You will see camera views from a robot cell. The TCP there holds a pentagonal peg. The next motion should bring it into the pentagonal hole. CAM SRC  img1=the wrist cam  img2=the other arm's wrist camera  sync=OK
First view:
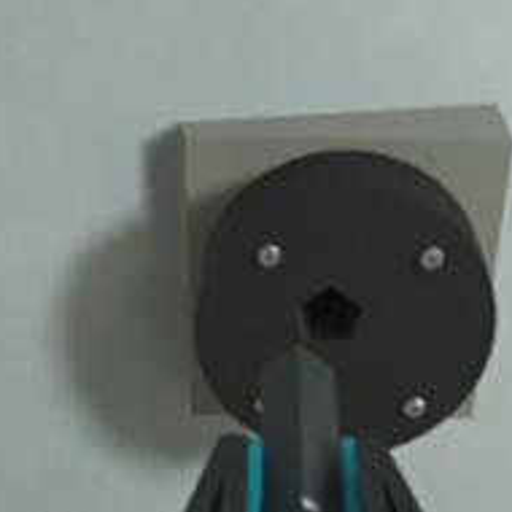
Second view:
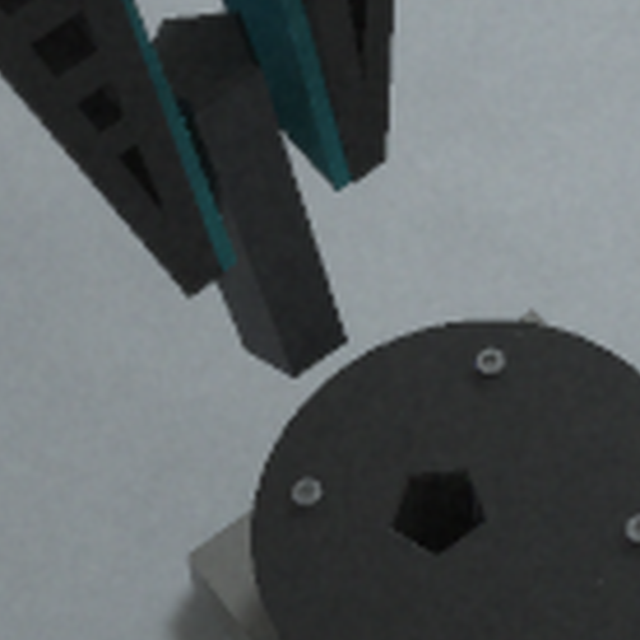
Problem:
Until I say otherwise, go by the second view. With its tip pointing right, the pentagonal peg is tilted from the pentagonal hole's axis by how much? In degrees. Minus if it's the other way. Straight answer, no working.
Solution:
0

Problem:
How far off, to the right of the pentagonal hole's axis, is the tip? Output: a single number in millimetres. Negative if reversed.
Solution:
-10.0

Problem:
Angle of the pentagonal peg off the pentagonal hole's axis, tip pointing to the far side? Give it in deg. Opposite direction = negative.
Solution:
0

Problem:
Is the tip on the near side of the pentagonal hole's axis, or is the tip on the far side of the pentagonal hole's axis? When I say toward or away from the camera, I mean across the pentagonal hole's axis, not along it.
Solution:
Far side
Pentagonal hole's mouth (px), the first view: [328, 317]
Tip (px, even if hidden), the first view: [296, 375]
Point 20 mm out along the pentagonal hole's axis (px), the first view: [332, 366]
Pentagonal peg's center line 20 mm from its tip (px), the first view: [298, 439]
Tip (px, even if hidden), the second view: [298, 335]
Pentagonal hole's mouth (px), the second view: [436, 510]
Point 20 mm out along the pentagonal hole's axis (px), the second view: [415, 434]
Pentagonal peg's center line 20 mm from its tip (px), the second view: [258, 226]
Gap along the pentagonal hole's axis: 39.0 mm
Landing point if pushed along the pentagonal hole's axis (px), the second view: [357, 497]
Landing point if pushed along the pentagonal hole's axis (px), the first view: [294, 277]
